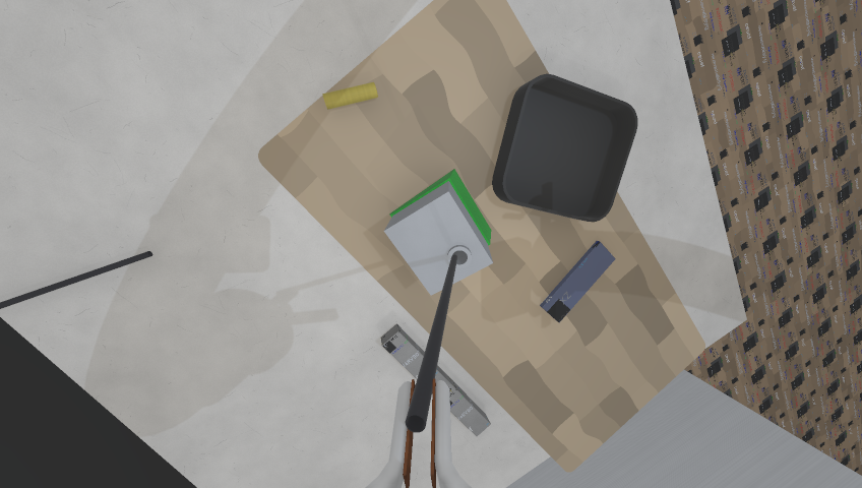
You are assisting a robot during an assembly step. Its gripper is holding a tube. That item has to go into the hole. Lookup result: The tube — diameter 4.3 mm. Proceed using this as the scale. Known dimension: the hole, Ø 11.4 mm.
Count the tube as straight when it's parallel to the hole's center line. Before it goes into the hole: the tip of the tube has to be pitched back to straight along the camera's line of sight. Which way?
Toward the lens
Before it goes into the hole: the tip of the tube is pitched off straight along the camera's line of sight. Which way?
Away from the lens
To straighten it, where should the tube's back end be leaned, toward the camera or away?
It should be leaned away from the camera.
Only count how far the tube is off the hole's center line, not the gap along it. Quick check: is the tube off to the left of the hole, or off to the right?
It's off to the left.
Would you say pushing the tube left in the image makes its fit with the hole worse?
Yes
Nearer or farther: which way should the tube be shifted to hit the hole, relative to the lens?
Farther
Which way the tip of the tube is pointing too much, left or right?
It points too much to the right.
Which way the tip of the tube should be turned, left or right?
It should be turned to the left.
